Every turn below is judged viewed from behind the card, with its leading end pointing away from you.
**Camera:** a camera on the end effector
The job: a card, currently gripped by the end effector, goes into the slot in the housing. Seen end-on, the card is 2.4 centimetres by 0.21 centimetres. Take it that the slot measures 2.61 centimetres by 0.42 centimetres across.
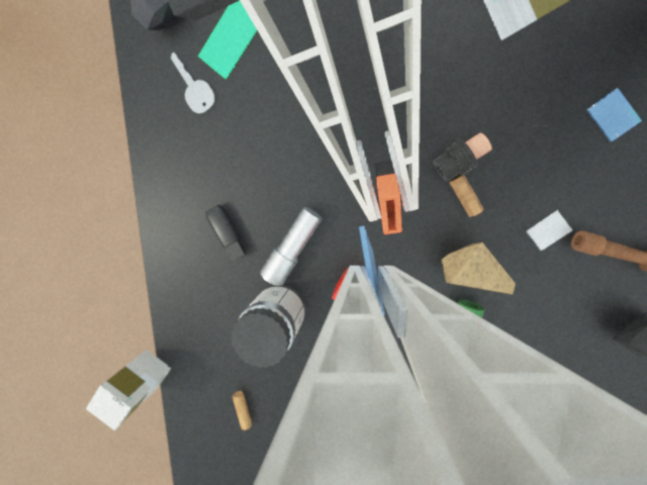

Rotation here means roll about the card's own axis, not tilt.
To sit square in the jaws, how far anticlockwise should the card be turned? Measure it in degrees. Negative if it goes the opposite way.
-17
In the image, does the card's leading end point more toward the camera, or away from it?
Away
